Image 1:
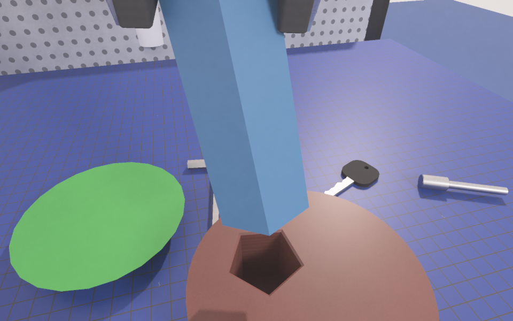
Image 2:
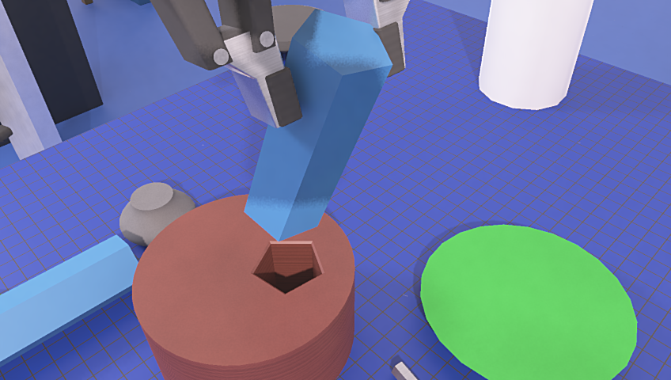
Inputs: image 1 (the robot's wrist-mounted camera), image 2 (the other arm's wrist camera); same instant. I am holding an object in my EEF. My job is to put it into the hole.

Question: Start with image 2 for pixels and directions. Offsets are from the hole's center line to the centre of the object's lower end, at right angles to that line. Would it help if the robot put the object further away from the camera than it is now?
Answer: No
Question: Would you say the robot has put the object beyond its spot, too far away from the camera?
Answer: Yes
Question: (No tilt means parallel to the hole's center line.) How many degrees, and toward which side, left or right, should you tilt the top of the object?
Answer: 16 degrees, left
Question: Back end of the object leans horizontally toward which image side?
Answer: Right
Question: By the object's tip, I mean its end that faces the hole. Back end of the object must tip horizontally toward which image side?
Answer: Left
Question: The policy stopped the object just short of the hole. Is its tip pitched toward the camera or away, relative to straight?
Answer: Its tip is pitched away from the camera.
